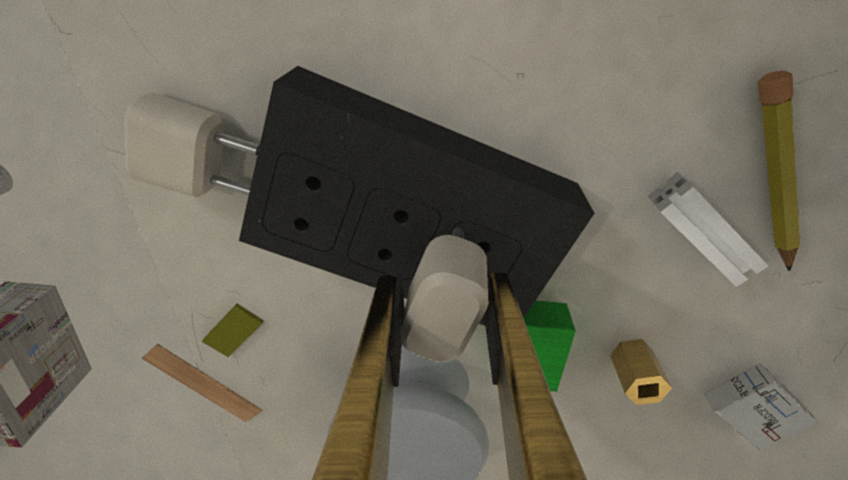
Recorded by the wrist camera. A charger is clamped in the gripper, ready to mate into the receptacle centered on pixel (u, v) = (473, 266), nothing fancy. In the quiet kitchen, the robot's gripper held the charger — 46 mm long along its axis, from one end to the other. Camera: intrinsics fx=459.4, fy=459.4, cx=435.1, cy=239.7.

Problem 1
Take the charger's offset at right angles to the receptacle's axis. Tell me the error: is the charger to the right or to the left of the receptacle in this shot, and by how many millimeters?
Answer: To the left, 9.4 millimeters
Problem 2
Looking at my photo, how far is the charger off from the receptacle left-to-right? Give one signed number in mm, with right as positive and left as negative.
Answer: -9.4 mm
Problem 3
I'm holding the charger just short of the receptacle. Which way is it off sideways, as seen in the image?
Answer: Left.
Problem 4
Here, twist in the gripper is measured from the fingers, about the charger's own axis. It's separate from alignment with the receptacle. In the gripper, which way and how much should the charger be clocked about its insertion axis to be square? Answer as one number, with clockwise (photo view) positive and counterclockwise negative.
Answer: -23°
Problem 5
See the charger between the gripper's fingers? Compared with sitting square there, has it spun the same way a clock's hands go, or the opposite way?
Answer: It has spun the same way as a clock's hands, by 23°.
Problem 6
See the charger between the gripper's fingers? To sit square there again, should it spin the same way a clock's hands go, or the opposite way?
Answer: It should spin the opposite way to a clock's hands, by 23°.
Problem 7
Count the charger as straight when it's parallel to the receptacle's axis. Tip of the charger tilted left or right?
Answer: Right
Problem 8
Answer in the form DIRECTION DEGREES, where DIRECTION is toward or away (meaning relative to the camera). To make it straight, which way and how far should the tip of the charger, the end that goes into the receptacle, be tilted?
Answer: toward 3
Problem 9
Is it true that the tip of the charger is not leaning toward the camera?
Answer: Yes
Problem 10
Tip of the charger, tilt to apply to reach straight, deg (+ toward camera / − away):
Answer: 3°
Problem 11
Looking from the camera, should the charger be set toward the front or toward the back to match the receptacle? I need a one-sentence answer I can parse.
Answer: It should be set toward the back.
